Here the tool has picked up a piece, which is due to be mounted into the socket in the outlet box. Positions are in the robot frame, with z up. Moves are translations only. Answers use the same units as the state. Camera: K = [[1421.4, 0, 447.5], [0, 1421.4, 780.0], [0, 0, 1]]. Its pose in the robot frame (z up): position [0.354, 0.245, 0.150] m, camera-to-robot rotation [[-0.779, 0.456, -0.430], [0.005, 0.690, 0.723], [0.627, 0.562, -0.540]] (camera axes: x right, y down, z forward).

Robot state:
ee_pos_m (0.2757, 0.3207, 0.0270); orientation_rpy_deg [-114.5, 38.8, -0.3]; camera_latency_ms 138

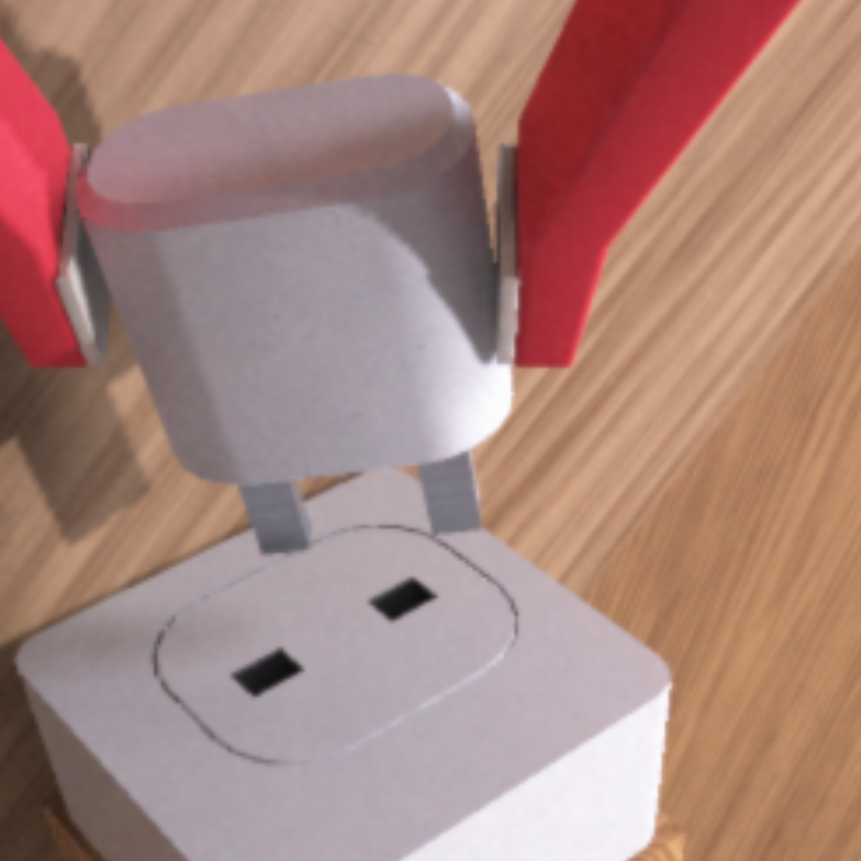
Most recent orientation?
[-114.5, 38.8, -0.3]

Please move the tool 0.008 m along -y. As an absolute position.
(0.2757, 0.3127, 0.0270)

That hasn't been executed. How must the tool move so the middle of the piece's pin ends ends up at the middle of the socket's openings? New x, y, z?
(0.2823, 0.3339, 0.0270)
